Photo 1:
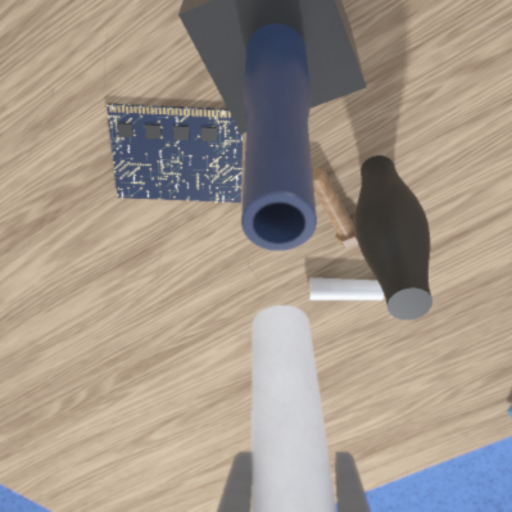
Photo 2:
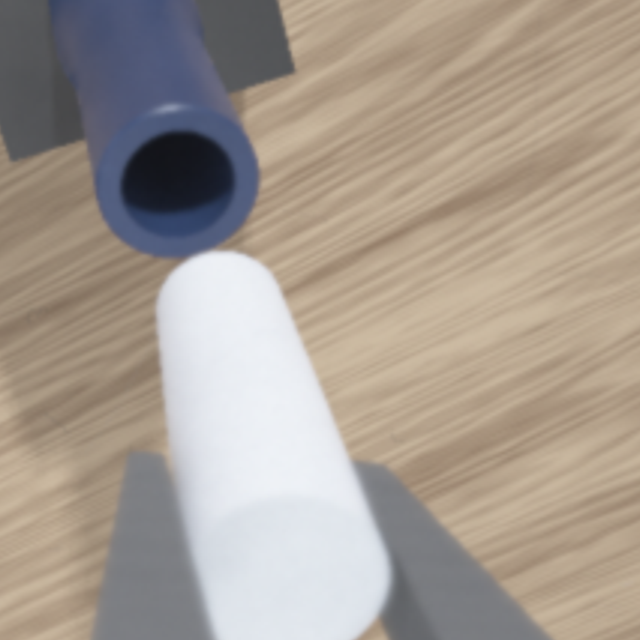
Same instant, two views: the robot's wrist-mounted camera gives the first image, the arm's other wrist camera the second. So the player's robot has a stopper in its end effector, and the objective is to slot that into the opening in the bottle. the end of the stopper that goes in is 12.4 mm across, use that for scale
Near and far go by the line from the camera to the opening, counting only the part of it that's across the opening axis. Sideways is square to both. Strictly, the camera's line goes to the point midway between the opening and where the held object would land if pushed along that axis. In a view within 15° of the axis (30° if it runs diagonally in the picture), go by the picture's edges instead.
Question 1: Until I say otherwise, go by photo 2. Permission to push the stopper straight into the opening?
Yes. It's lined up and straight, so slide it straight in.
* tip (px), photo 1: (280, 324)
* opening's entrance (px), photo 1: (279, 223)
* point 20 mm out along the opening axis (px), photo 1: (280, 281)
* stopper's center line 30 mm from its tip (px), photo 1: (290, 465)
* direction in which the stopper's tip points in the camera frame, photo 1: [-0.07, -0.61, 0.79]
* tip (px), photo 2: (219, 309)
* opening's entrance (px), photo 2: (177, 184)
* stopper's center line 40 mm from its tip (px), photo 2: (278, 549)
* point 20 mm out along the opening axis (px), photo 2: (201, 255)
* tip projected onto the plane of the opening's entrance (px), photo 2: (178, 185)
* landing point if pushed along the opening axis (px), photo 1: (279, 223)
